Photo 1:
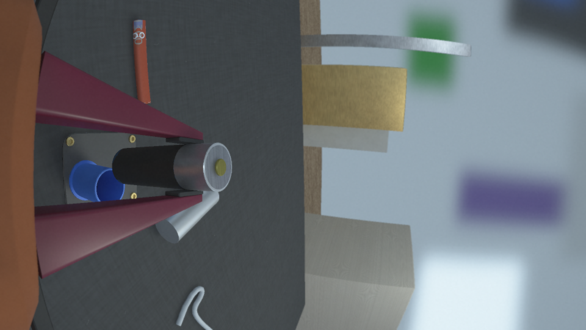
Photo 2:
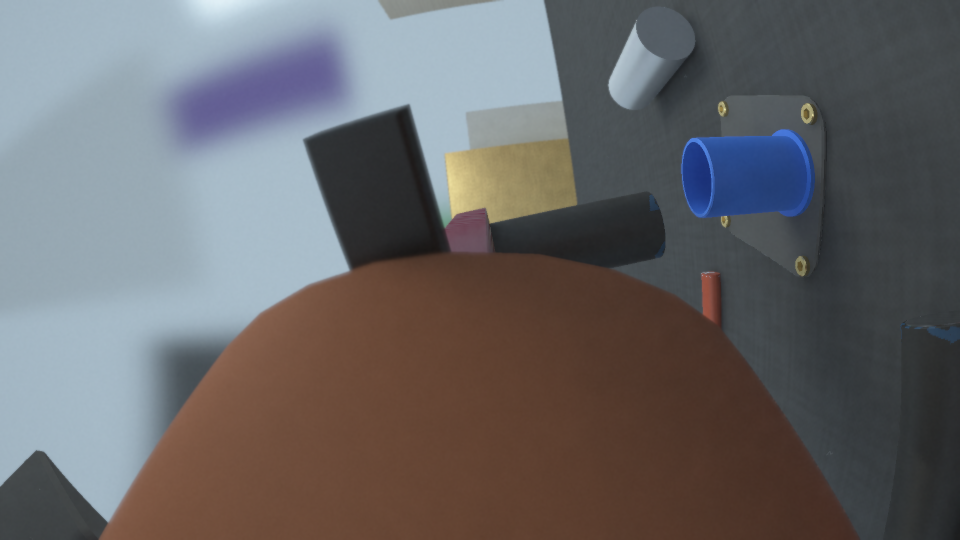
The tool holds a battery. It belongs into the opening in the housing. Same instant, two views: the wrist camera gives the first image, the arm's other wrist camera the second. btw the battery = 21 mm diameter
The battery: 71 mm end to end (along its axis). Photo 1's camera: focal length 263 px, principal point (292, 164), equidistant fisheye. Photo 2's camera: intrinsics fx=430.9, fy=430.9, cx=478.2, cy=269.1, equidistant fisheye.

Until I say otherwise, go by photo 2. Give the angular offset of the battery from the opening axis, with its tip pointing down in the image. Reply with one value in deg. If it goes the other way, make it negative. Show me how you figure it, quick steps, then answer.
Tip at (653, 224)
30 mm back along its center line: (561, 243)
If it were straight, that would be at (559, 234)
The difference has a component of 9.5 px down in the image
At about 3.29 px/mm, that's 9.5 / 3.29 = 2.9 mm
Its rear end leans asin(2.9 / 30) = 6° that way, so its tip points up in the image
Final answer: -6
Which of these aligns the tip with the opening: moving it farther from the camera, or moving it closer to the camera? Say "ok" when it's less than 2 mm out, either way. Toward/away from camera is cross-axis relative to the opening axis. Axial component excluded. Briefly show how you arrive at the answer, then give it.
Photo 2: tip at (653, 224), opening at (696, 178)
Photo 1: tip at (125, 166), opening at (110, 187)
Let g be the gap along the axis, d the offset away from photo 2's camera, and s the offset downward in photo 2
s ≈ 12.9 mm
In photo 2 it looks 14.5 mm out along the axis: 0.92 g + 0.4 d - 0.02 s = 14.5
In photo 1 it looks -14.7 mm across the axis (down is positive): -0.58 d - 0.82 s = -14.7
Solving: g = 13.0 mm, d = 7.1 mm
Final answer: closer
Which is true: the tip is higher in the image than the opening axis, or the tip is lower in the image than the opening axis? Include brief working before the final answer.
Tip at (653, 224), opening at (696, 178)
Gap along the axis ≈ 13.0 mm
Pushed straight in, it lands at (691, 220)
Its miss has a component of 42.1 px down in the image
Scale that way ≈ 3.25 px/mm
Offset = 42.1 / 3.25 = 13.0 mm
Final answer: lower
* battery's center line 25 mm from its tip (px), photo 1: (151, 166)
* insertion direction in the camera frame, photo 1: [-0.95, -0.09, 0.30]
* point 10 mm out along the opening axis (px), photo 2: (665, 180)
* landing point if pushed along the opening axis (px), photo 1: (114, 164)
